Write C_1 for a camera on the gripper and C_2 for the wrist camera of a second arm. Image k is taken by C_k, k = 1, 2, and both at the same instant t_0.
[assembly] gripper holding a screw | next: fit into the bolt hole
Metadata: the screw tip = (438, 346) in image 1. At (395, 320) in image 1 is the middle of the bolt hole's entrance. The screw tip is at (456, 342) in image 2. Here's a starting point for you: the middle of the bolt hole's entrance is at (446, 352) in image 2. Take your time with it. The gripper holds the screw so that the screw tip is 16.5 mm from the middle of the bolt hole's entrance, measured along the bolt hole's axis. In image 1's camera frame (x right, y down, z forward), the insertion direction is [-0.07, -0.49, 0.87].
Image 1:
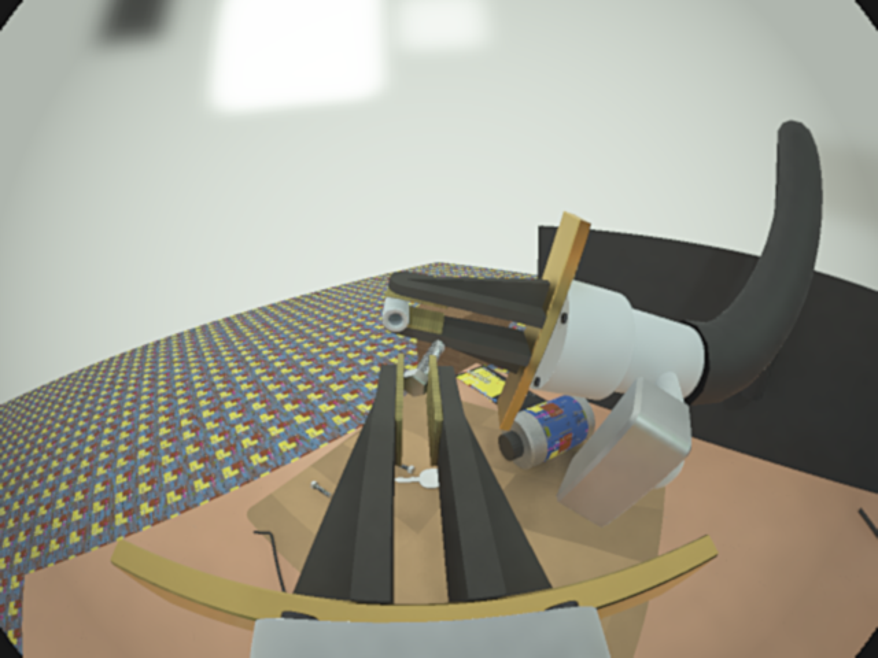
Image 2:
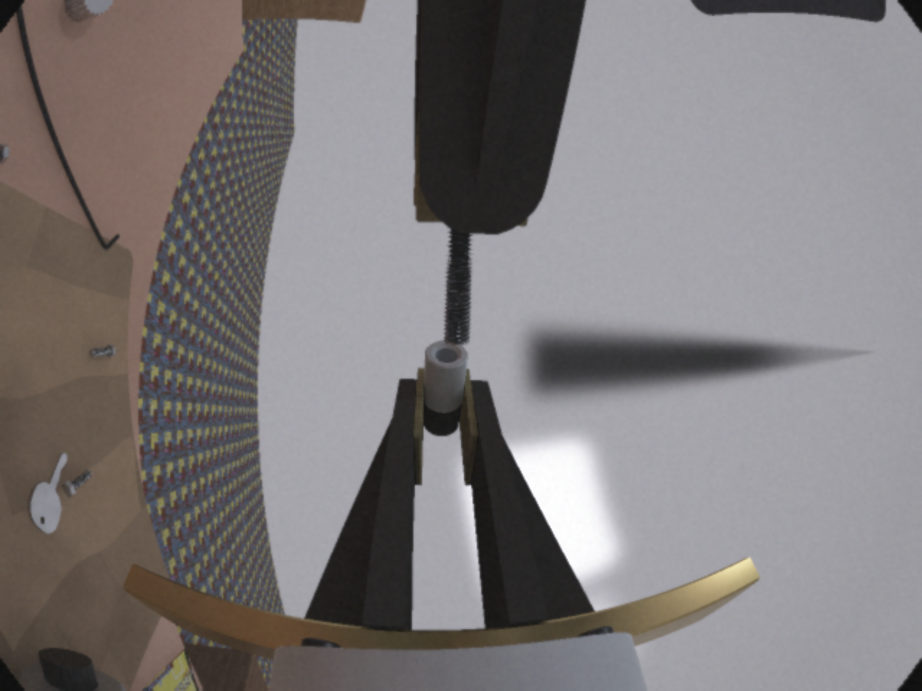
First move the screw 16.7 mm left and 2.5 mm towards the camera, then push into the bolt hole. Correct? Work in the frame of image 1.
No. Swing the screw's back end 21.3° right and 2.0° away from the camera, pivoting on its tip. Then make that move, and guide it straight in.
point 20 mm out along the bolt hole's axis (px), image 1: (392, 346)
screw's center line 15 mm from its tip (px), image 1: (425, 367)
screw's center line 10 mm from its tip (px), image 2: (458, 288)
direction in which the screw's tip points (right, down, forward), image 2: [-0.04, 0.96, 0.29]
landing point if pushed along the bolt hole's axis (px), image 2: (450, 402)
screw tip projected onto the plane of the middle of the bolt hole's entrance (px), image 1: (435, 325)

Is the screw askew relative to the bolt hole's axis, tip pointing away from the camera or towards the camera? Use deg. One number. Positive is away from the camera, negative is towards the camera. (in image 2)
-21.1

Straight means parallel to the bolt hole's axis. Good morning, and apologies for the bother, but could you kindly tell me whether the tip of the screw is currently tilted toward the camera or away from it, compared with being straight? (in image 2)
Toward
